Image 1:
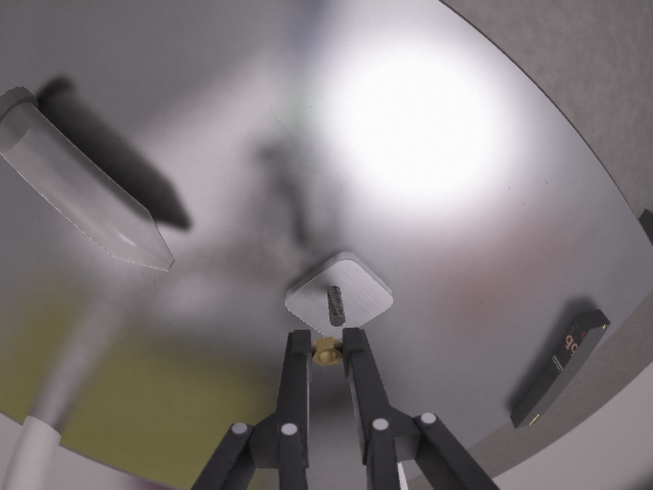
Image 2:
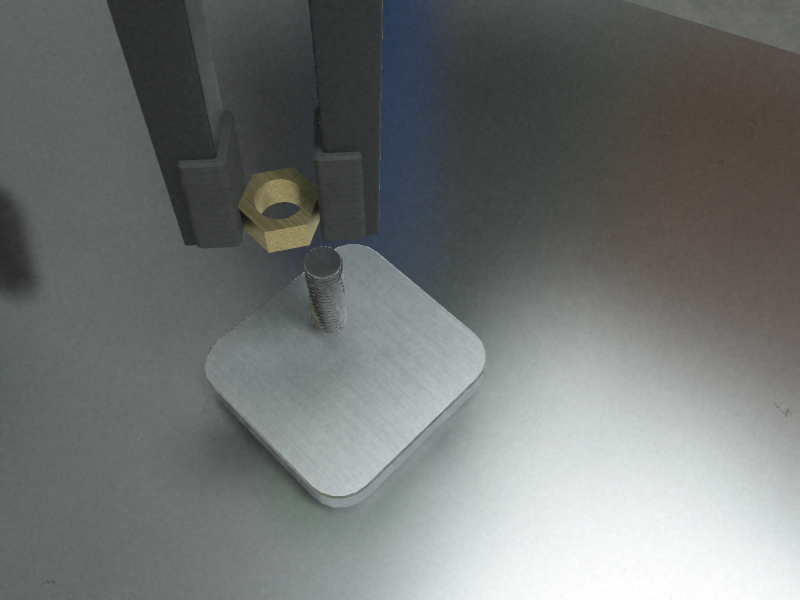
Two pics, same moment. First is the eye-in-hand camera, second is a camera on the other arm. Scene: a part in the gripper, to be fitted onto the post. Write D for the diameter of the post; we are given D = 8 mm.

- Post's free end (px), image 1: x=337, y=321
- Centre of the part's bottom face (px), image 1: x=326, y=345
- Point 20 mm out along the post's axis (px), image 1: x=341, y=353
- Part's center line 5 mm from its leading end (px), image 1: x=327, y=354
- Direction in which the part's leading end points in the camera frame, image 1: [-0.06, -0.56, 0.83]
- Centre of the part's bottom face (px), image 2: x=283, y=221
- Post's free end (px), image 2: x=322, y=261
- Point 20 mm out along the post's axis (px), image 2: x=315, y=198
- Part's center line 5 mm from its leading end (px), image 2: x=280, y=205
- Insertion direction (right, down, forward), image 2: [-0.02, 0.52, 0.86]
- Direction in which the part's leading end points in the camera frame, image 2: [-0.03, 0.49, 0.87]
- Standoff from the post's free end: 15 mm
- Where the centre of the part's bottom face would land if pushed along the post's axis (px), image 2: x=291, y=265
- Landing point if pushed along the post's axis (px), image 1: x=325, y=323
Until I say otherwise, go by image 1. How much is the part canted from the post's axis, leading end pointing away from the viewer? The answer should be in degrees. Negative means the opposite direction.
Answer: -2
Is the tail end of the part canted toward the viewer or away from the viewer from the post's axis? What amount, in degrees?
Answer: Away, 2°
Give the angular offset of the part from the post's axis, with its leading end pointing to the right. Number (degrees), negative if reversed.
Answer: 0
